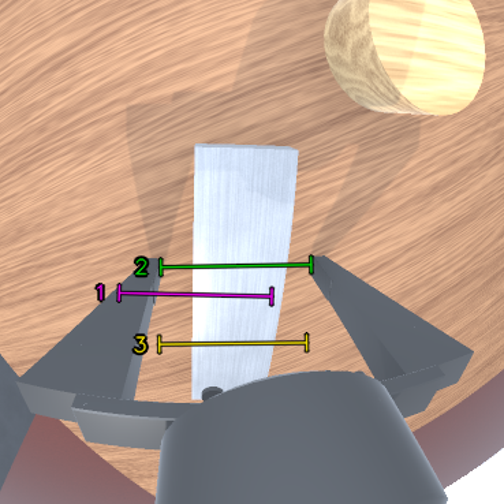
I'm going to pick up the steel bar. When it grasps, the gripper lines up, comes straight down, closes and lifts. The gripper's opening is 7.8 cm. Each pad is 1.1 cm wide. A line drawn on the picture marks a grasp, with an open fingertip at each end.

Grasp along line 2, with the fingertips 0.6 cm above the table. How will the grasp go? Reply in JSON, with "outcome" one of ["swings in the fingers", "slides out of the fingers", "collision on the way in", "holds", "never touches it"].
{"outcome": "holds"}
